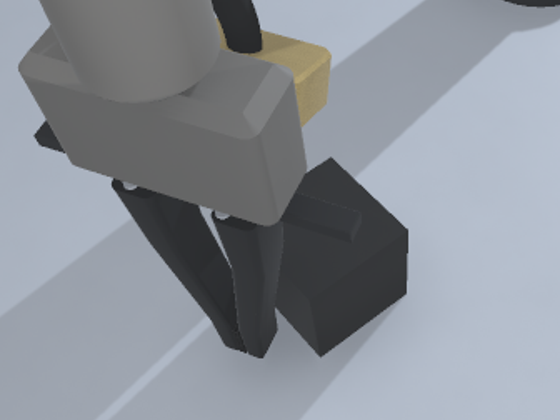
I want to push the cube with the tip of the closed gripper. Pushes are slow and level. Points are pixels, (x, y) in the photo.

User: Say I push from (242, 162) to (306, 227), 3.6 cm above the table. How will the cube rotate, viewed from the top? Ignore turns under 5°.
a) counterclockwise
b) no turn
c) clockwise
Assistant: b
